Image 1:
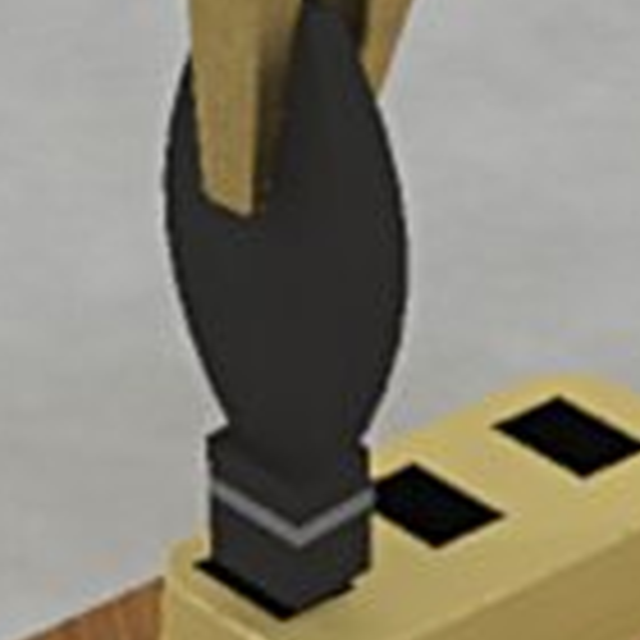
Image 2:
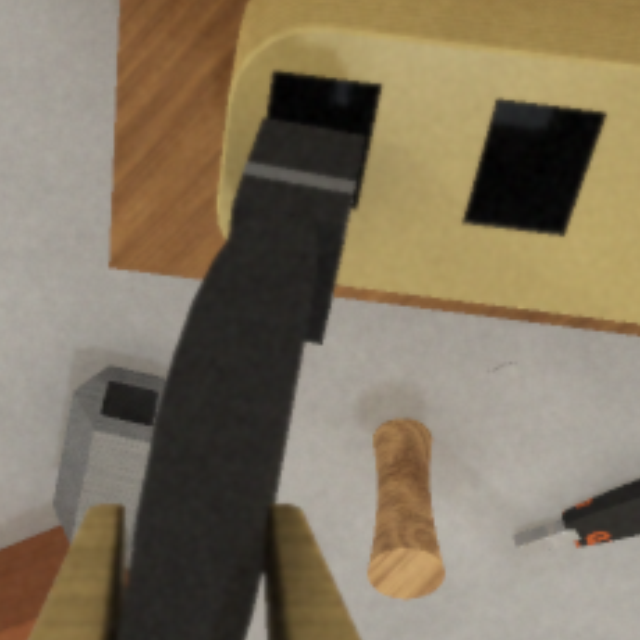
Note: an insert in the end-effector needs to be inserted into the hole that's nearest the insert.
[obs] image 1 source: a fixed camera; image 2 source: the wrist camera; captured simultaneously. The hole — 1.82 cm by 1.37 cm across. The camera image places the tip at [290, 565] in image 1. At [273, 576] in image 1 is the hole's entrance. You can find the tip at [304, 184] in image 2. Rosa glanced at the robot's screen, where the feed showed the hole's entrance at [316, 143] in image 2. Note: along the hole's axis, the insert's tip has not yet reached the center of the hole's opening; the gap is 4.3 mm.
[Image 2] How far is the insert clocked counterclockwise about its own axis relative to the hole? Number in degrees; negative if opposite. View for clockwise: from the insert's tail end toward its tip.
0
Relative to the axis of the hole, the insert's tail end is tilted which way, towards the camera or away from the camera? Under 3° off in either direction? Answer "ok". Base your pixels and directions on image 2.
ok
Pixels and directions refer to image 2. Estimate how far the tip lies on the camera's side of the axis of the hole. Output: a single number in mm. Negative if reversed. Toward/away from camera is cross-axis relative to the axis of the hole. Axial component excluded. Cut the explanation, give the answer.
-3.8
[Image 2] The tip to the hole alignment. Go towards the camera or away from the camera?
Towards
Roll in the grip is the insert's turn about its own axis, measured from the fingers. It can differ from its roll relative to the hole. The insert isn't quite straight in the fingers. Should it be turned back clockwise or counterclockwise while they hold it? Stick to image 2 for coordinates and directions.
It should be turned back counterclockwise, 5 degrees.
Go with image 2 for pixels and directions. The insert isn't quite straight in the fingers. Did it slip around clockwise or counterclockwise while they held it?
It slipped around clockwise, 5 degrees.
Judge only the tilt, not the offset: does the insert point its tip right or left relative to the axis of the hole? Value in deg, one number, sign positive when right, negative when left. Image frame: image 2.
+6
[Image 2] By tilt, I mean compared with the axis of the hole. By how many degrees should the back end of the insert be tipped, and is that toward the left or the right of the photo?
6°, toward the right.
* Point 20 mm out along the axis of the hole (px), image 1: [282, 457]
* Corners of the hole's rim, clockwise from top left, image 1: [192, 565], [265, 531], [355, 587], [282, 622]
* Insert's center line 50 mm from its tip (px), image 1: [284, 272]
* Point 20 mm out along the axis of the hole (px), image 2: [311, 225]
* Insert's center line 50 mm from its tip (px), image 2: [235, 430]
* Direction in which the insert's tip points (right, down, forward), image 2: [0.21, -0.68, 0.70]
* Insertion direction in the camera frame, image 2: [0.10, -0.69, 0.71]
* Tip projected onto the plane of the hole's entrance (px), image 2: [306, 168]
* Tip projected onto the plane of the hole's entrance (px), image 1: [288, 590]
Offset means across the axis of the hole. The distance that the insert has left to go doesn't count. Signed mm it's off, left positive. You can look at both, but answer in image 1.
-2.2 mm
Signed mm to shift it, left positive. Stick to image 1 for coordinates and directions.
2.2 mm
